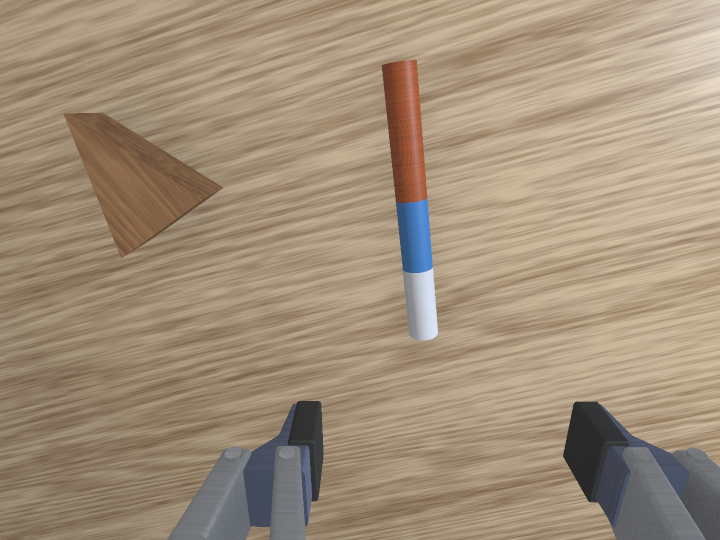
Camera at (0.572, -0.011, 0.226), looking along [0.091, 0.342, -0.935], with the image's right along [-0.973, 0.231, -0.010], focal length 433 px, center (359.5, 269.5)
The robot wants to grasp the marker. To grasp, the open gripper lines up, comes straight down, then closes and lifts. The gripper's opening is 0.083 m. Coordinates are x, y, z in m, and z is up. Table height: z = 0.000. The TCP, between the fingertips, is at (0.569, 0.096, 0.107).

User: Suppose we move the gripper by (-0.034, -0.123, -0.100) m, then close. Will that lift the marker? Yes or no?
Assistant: Yes

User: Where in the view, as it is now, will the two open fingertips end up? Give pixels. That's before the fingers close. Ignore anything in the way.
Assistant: (345, 47) and (529, 45)

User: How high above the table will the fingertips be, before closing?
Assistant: 0.007 m

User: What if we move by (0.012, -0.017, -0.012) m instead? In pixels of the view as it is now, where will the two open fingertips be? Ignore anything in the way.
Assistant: (282, 374) and (515, 374)

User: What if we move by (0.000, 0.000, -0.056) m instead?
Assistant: (333, 344) and (514, 344)

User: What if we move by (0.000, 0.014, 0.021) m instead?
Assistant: (328, 511) and (600, 512)

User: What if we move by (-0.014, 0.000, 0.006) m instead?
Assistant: (363, 435) and (621, 435)

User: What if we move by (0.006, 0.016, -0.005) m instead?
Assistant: (318, 457) and (547, 458)

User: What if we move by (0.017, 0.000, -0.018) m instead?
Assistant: (283, 405) and (501, 405)

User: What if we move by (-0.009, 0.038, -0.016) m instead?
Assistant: (372, 471) and (579, 472)

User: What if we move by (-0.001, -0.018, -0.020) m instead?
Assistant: (317, 353) and (542, 353)
